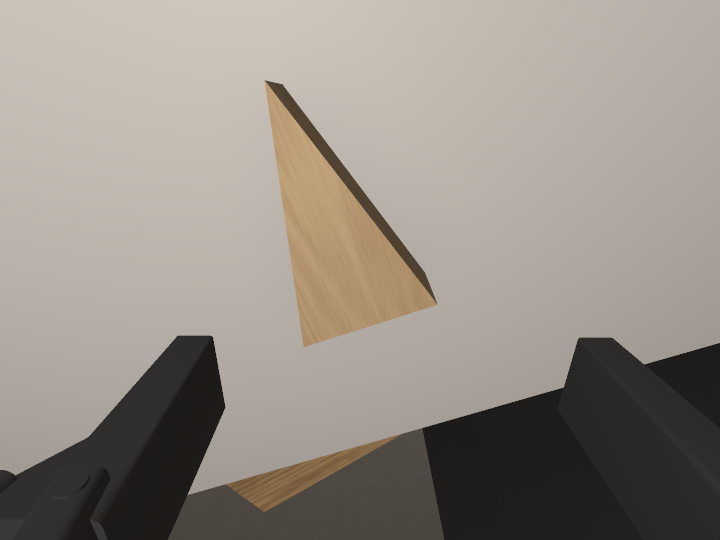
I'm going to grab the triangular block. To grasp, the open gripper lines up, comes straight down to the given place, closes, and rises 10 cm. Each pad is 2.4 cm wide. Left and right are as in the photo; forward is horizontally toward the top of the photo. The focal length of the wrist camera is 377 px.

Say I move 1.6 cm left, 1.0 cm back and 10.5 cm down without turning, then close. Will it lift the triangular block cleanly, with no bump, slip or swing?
Yes.

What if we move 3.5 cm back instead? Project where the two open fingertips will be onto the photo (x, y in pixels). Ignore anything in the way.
(237, 468) and (540, 469)

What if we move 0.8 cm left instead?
(190, 374) and (538, 375)

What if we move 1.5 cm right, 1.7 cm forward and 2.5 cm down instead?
(289, 272) and (587, 275)

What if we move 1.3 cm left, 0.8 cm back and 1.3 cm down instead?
(194, 366) and (495, 367)

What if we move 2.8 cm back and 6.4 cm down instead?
(277, 328) and (480, 329)

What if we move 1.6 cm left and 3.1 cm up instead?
(75, 487) and (567, 487)

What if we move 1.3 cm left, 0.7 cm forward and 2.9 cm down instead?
(206, 297) and (486, 298)
